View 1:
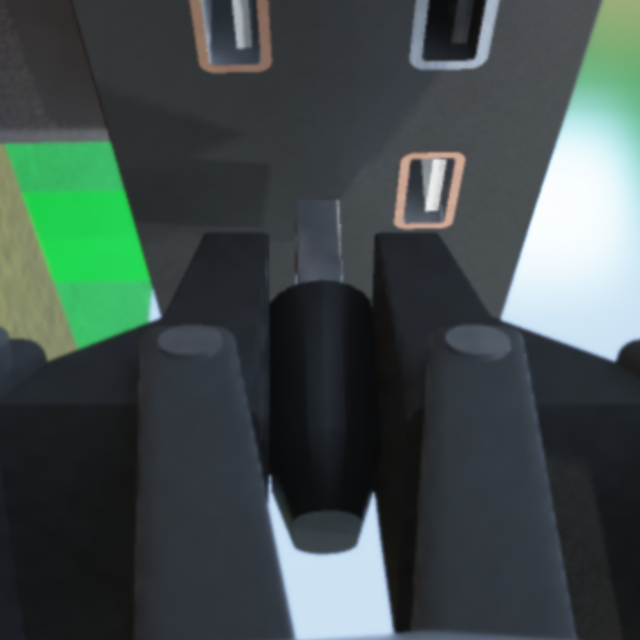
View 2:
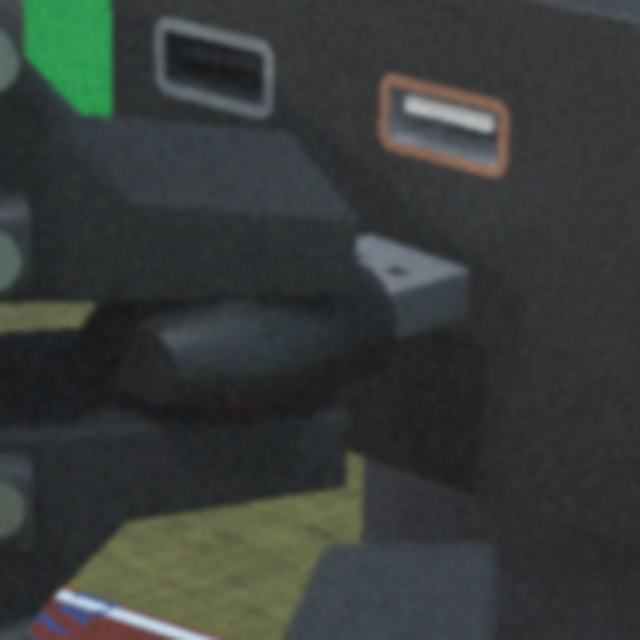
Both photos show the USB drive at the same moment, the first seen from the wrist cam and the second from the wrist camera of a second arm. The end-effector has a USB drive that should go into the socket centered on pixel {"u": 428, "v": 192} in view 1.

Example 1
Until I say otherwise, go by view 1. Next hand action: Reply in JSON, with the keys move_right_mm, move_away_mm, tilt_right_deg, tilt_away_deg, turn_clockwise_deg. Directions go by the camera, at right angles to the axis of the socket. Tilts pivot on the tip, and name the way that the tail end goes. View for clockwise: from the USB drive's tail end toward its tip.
{"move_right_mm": 12.4, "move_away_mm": -0.3, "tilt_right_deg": -1, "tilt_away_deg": 3, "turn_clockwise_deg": -2}
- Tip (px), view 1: (315, 232)
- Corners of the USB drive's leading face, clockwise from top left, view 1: (295, 198), (338, 197), (334, 263), (294, 264)
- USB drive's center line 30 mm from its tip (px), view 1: (324, 494)
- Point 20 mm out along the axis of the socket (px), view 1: (442, 357)
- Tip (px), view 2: (417, 276)
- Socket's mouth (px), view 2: (443, 125)
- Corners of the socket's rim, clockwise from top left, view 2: (389, 84), (500, 111), (497, 166), (387, 138)
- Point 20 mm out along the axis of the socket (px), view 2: (289, 168)
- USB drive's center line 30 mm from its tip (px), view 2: (163, 347)
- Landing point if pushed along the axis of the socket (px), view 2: (447, 265)
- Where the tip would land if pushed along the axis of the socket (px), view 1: (315, 200)

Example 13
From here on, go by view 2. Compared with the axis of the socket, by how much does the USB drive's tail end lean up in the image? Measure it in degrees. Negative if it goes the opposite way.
+2

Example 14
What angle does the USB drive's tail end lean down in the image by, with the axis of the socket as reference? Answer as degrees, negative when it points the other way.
-2
